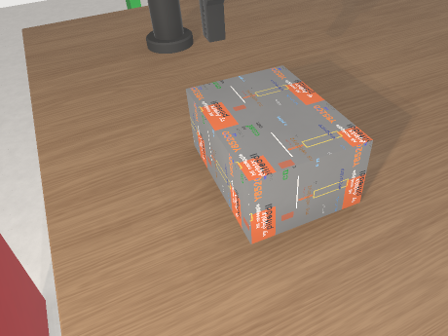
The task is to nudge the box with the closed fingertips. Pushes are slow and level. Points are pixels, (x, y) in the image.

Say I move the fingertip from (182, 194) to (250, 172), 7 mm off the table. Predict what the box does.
It slides along with almost no turn.
